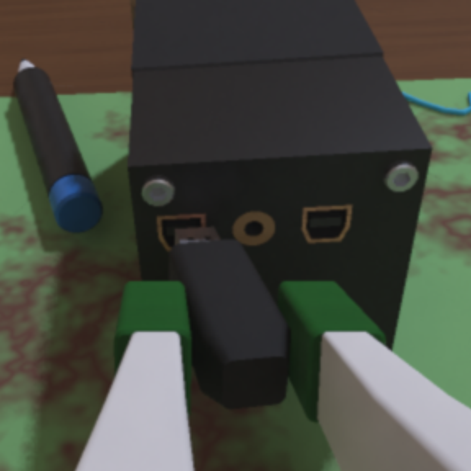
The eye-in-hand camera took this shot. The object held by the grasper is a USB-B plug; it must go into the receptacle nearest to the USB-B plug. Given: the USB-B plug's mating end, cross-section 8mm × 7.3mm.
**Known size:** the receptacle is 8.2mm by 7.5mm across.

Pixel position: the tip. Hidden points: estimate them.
(194, 243)
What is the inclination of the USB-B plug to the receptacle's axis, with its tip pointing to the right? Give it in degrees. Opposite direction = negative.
-8.7
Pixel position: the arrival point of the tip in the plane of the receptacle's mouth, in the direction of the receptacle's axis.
(193, 236)
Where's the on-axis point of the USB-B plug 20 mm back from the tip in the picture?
(213, 288)
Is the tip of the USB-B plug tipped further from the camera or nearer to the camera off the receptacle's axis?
Further
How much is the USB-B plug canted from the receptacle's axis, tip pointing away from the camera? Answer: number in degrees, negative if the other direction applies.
14.0
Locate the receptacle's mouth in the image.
(182, 232)
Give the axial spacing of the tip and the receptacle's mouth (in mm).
2
